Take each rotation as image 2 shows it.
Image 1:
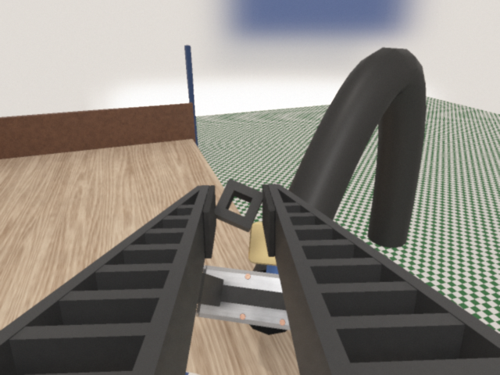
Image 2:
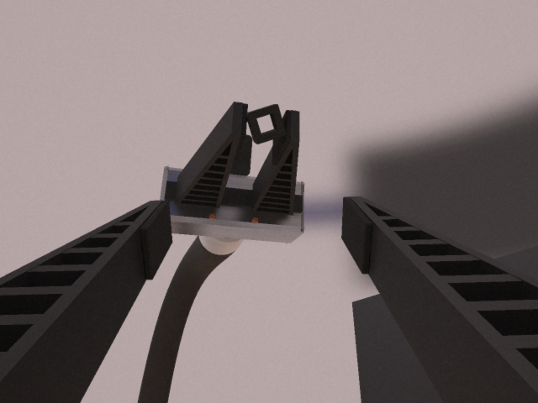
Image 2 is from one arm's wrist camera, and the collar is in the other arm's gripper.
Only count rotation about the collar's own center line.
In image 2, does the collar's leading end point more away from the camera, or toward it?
toward
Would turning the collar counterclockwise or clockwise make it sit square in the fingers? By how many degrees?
25.0° clockwise
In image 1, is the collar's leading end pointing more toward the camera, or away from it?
away
